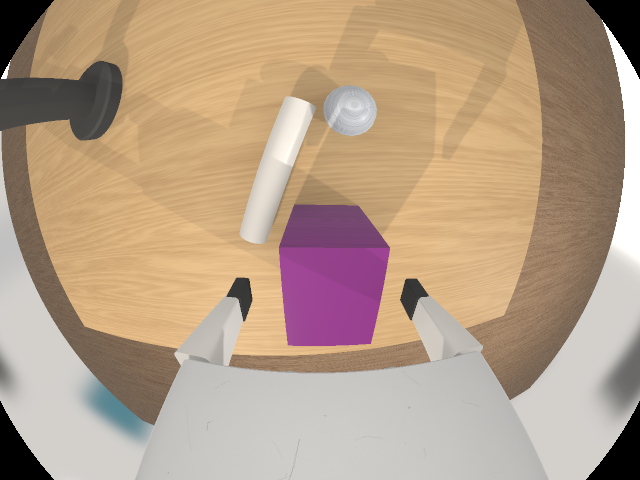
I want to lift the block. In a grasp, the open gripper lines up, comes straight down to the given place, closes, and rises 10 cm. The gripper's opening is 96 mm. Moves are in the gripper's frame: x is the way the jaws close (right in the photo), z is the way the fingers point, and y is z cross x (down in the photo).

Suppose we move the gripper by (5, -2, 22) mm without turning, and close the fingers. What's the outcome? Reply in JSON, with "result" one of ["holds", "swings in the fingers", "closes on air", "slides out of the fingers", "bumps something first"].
{"result": "holds"}

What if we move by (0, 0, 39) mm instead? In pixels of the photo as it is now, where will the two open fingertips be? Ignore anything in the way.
(263, 260) and (386, 261)

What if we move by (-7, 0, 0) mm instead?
(240, 289) and (391, 290)
